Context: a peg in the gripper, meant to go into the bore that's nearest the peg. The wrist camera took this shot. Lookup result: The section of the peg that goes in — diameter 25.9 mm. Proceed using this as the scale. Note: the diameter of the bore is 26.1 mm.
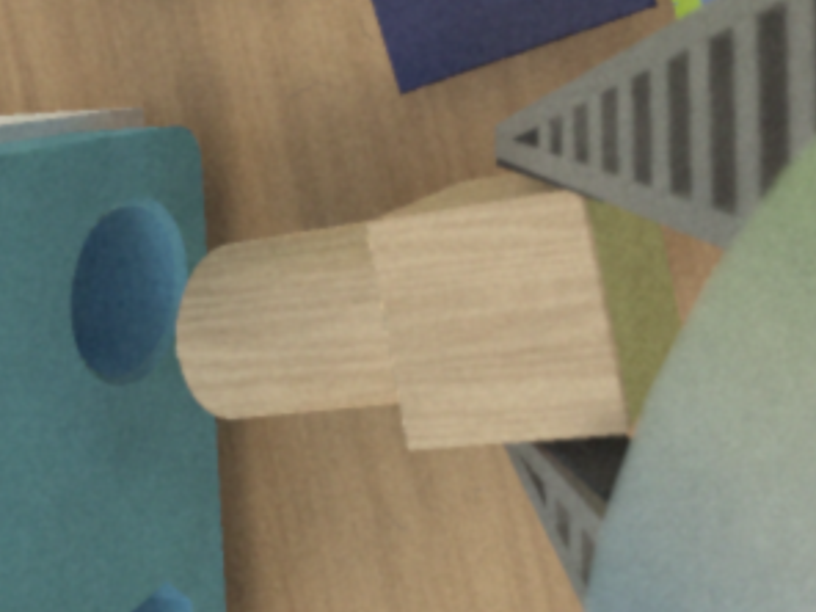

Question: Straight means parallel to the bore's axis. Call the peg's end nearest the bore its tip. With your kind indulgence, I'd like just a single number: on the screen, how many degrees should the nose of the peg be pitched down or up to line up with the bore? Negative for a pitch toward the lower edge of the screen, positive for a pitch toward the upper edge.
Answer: +5°
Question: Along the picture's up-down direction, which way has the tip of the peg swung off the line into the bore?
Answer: Downward
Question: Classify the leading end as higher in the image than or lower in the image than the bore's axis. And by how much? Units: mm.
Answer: lower, 6.4 mm
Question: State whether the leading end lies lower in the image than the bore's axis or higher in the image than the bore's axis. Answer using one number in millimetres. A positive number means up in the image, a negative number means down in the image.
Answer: -6.4
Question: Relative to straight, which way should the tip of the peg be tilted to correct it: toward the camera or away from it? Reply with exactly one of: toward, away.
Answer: toward
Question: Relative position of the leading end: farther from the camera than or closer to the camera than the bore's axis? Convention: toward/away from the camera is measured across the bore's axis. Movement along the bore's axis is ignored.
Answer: farther
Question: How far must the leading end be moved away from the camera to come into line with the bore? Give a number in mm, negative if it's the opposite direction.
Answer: -2.3
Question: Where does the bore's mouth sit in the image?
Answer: x=133, y=288
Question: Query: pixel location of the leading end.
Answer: x=225, y=330
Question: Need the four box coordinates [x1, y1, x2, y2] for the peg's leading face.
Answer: [176, 258, 269, 405]
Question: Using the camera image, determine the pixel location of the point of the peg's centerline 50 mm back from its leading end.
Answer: x=516, y=292
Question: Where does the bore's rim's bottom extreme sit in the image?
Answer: x=124, y=376
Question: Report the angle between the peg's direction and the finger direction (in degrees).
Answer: 46 degrees
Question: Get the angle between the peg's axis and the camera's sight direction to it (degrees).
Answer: 51 degrees
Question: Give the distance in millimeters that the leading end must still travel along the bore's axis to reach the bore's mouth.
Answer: 15.5 mm
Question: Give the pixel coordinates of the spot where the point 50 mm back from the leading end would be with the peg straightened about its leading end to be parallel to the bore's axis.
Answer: x=535, y=326
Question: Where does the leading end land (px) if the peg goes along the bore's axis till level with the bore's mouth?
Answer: x=138, y=331
